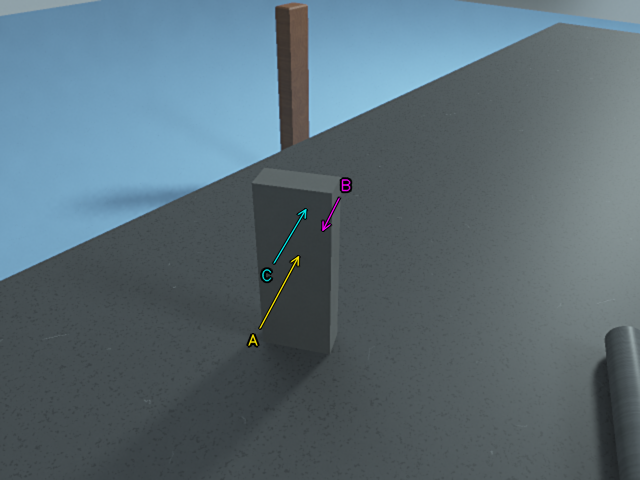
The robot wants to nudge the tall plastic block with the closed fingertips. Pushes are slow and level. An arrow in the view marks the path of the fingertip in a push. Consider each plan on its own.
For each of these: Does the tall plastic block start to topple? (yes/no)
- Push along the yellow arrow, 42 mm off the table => yes
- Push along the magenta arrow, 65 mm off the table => yes
